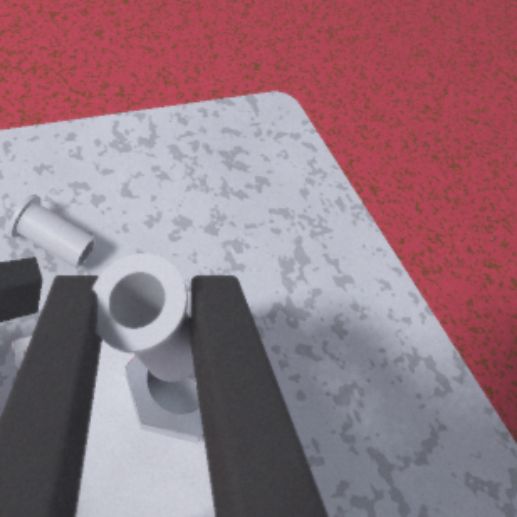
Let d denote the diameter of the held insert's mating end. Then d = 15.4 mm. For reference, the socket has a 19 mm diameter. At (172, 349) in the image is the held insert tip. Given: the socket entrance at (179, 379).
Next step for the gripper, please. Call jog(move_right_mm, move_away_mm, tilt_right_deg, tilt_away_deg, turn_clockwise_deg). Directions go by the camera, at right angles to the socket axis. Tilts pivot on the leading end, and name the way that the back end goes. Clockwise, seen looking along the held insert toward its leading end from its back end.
jog(3.8, 2.2, 16, 6, 0)
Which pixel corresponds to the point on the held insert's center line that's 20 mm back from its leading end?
(152, 322)
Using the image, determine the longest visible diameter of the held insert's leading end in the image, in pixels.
63
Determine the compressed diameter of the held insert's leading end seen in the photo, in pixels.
59
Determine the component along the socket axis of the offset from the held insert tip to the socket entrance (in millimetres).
27.7
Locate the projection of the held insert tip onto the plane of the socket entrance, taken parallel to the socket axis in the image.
(165, 382)
